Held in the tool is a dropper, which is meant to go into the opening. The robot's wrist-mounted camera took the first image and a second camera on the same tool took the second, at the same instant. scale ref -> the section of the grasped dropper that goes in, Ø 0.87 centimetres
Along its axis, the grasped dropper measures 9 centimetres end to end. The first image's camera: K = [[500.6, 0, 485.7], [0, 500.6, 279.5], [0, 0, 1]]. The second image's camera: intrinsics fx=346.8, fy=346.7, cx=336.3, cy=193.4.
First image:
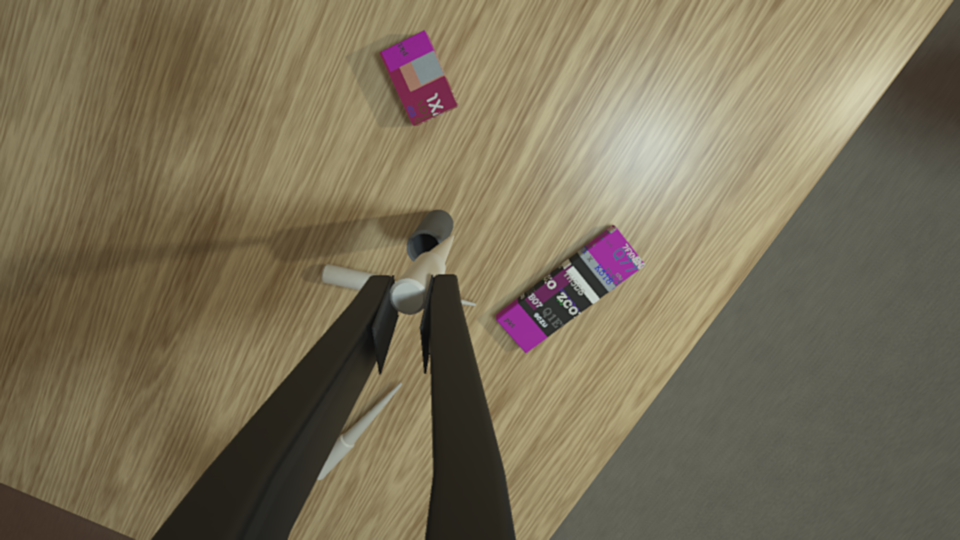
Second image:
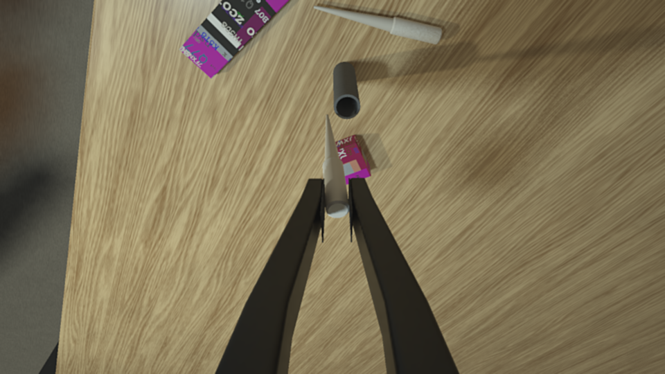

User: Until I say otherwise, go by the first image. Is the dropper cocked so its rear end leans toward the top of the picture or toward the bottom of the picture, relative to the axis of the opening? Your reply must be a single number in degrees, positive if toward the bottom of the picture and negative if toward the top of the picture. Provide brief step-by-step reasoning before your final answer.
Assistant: Leading end at [452, 236]
50 mm back along its center line: [432, 263]
If it were straight, that would be at [440, 265]
The difference has a component of 2.2 px toward the top of the picture
At about 2.69 px/mm, that's 2.2 / 2.69 = 0.8 mm
Its rear end leans asin(0.8 / 50) = 1° that way, so its leading end points toward the bottom of the picture
Final answer: -1
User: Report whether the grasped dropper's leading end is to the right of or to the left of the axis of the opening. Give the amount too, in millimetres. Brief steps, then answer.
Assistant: Leading end at [452, 236], opening at [424, 248]
Gap along the axis ≈ 0.2 mm
Pushed straight in, it lands at [452, 236]
Its miss has a component of 27.9 px to the right
Scale that way ≈ 2.18 px/mm
Offset = 27.9 / 2.18 = 12.8 mm
Final answer: 12.8 mm right
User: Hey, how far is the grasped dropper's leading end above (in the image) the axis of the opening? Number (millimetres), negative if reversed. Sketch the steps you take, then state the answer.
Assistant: Leading end at [452, 236], opening at [424, 248]
Gap along the axis ≈ 0.2 mm
Pushed straight in, it lands at [452, 236]
Its miss has a component of 11.9 px toward the top of the picture
Scale that way ≈ 2.14 px/mm
Offset = 11.9 / 2.14 = 5.6 mm
Final answer: 5.6
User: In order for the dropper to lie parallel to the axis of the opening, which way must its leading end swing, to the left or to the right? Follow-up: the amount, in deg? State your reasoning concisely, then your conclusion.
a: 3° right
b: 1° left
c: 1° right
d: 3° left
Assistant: Leading end at [452, 236]
50 mm back along its center line: [432, 263]
If it were straight, that would be at [440, 265]
The difference has a component of 8.1 px to the left
At about 2.78 px/mm, that's 8.1 / 2.78 = 2.9 mm
Its rear end leans asin(2.9 / 50) = 3° that way, so its leading end points to the right
Final answer: d
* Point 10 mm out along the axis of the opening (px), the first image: [421, 253]
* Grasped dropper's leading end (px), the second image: [327, 115]
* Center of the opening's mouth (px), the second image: [347, 107]
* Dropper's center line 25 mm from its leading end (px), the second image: [329, 135]
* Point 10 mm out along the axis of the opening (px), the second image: [347, 114]
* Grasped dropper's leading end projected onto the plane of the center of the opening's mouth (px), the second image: [327, 115]
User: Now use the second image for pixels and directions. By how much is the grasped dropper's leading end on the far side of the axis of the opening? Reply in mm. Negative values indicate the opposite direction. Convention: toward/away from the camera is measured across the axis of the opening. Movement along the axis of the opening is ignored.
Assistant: 5.1
